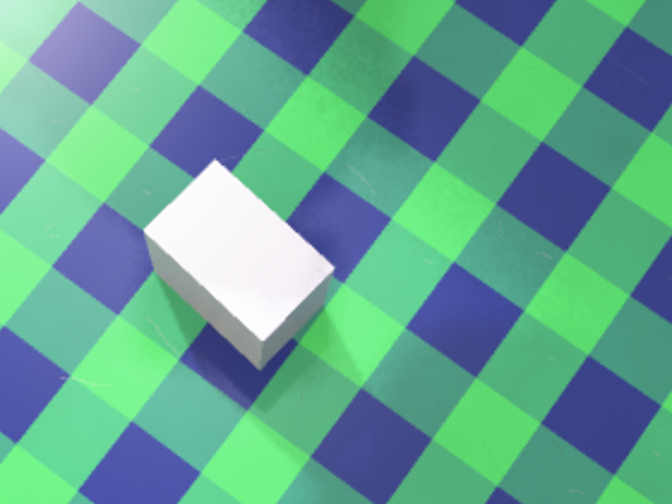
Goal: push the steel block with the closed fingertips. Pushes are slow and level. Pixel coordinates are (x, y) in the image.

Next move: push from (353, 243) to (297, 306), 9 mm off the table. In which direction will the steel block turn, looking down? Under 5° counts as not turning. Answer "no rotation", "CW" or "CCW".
CW
